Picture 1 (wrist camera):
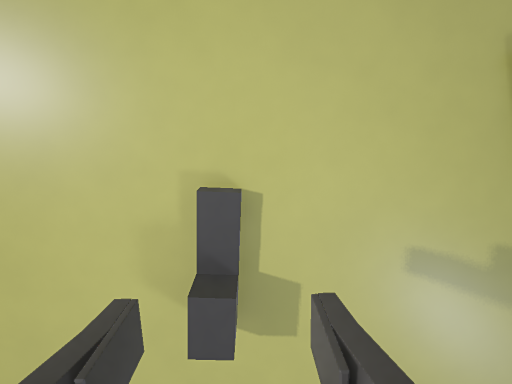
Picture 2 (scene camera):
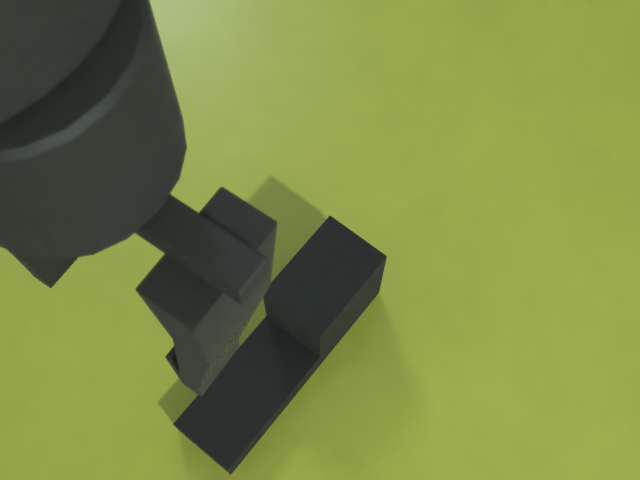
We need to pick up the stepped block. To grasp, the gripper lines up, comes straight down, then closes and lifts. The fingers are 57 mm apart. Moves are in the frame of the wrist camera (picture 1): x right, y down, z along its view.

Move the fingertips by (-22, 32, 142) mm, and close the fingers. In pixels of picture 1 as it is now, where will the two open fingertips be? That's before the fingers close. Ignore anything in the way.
(183, 285) and (252, 283)

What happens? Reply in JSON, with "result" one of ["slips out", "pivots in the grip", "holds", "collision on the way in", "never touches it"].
{"result": "holds"}
